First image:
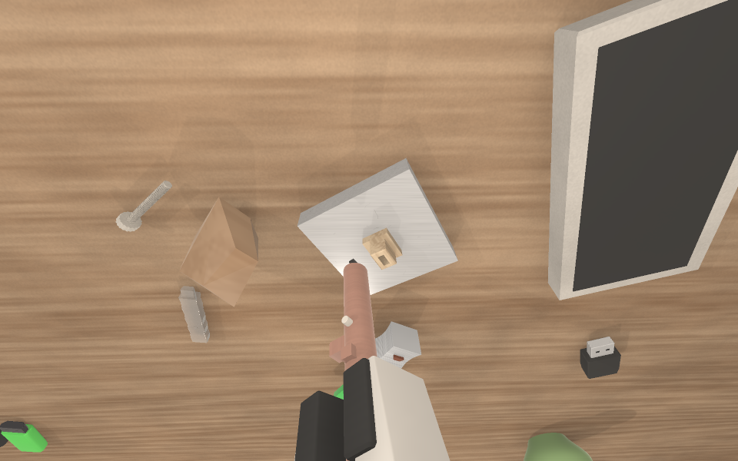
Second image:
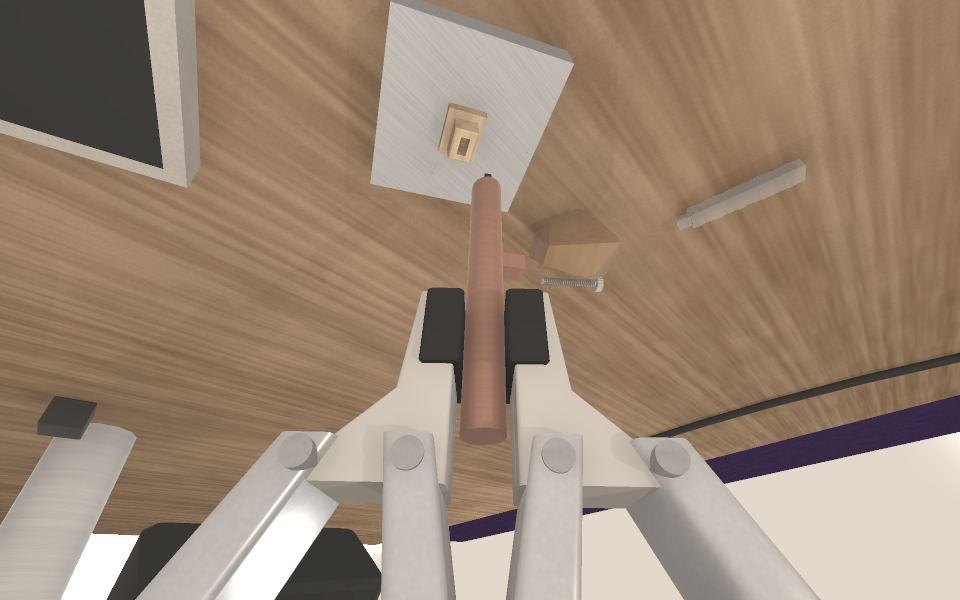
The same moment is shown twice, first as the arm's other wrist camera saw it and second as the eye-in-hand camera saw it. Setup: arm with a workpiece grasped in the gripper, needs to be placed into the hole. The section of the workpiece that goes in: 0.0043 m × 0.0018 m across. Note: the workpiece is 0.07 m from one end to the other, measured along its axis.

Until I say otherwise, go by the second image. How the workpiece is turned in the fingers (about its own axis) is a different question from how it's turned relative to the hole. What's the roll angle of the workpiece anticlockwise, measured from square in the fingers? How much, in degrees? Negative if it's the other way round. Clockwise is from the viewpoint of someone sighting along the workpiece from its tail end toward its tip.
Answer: -11

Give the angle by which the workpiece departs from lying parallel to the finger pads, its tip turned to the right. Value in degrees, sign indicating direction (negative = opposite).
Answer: 0

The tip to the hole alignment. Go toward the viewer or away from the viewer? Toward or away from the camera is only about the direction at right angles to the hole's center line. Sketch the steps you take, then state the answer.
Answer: The second image: tip at (486, 180), hole at (463, 146)
The first image: tip at (354, 263), hole at (383, 260)
Let g be the gap along the axis, d the offset away from the second image's camera, and s the offset to the right in the second image
s ≈ 5.1 mm
In the second image it looks 8.9 mm out along the axis: 0.5 g + 0.87 d - 0.04 s = 8.9
In the first image it looks 0.1 mm out along the axis: 0.7 g - 0.49 d + 0.52 s = 0.1
Solving: g = 2.6 mm, d = 9.0 mm
=> toward
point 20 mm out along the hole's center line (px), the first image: (388, 305)
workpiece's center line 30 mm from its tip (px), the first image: (359, 336)
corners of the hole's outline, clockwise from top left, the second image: (461, 137), (470, 139), (465, 156), (456, 154)
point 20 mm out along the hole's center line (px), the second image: (467, 193)
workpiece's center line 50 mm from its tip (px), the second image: (484, 333)
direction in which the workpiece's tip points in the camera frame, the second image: [0.02, -0.79, 0.61]
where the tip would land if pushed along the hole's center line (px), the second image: (485, 174)
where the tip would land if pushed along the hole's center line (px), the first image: (355, 257)
